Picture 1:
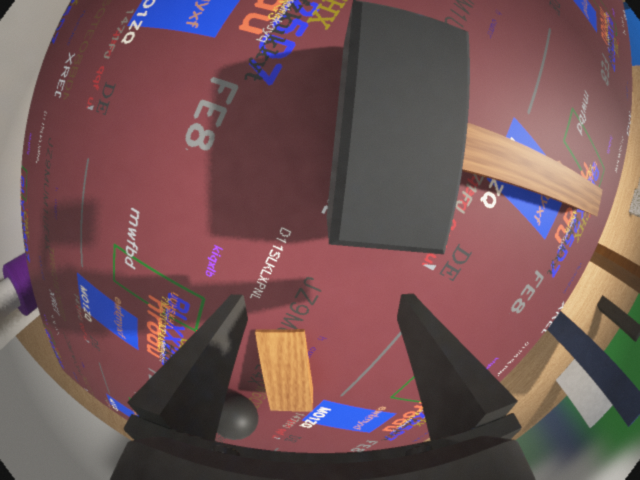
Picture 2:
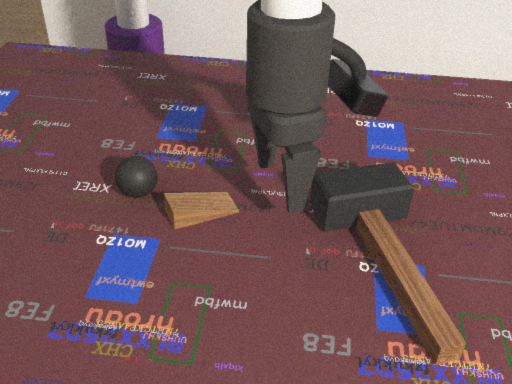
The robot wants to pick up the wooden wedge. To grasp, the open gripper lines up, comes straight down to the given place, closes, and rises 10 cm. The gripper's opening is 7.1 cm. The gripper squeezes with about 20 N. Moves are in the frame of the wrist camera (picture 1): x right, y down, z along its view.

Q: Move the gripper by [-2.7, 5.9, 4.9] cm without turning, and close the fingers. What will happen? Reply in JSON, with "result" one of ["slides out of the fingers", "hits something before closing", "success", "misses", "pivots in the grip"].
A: {"result": "success"}

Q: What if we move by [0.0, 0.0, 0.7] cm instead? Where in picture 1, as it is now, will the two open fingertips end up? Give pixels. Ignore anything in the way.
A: [250, 303] and [394, 302]

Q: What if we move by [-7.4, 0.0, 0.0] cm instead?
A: [130, 294] and [239, 306]

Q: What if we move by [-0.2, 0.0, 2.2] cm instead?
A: [253, 296] and [382, 296]
